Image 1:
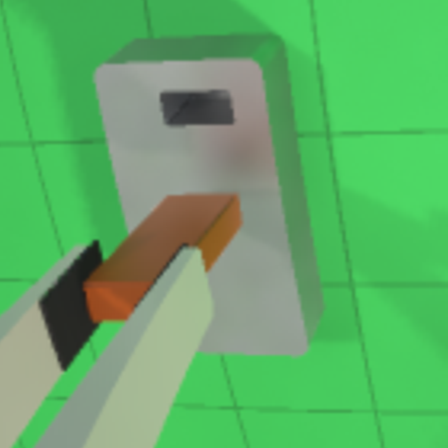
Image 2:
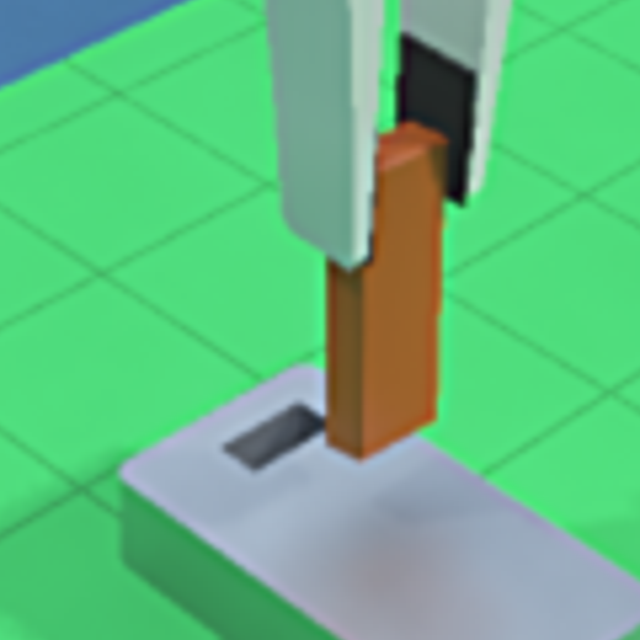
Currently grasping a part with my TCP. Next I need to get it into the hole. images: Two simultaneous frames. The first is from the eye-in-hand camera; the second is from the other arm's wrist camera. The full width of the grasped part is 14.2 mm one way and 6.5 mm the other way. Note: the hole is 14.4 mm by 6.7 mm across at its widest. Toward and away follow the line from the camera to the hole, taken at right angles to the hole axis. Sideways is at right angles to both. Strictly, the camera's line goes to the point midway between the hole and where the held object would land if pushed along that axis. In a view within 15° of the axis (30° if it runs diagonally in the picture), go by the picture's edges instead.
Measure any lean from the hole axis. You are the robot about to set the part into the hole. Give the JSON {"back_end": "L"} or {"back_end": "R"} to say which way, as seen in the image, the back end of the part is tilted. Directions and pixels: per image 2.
{"back_end": "L"}

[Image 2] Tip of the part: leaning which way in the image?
Right

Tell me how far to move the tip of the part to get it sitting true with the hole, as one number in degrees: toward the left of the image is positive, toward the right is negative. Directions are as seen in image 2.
3°

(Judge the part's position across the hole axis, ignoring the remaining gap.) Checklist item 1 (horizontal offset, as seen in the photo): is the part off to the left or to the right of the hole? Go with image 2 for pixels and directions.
Right

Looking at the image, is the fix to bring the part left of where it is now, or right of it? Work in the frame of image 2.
The fix is to bring it left.

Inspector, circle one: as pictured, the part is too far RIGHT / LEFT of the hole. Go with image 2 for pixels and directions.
Right

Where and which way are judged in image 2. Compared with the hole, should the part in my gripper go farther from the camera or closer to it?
It should go farther from the camera.

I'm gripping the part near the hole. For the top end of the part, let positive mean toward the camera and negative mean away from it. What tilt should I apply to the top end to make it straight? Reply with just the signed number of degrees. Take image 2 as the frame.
7
